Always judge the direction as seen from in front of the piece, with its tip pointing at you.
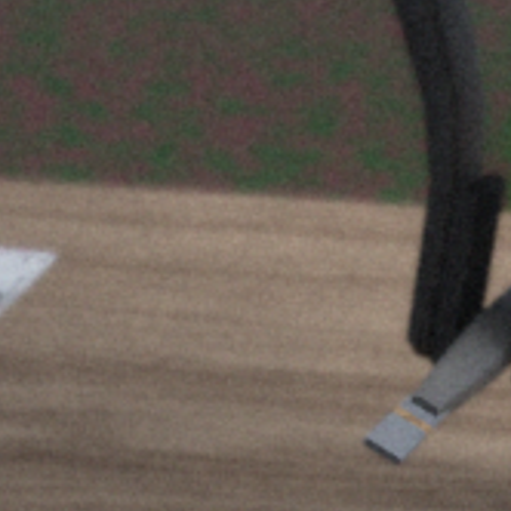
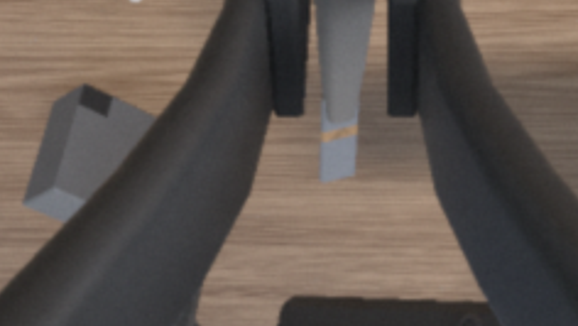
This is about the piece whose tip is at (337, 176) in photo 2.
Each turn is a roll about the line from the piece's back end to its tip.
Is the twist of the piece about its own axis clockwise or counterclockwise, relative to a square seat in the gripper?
clockwise
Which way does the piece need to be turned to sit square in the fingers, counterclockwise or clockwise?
counterclockwise
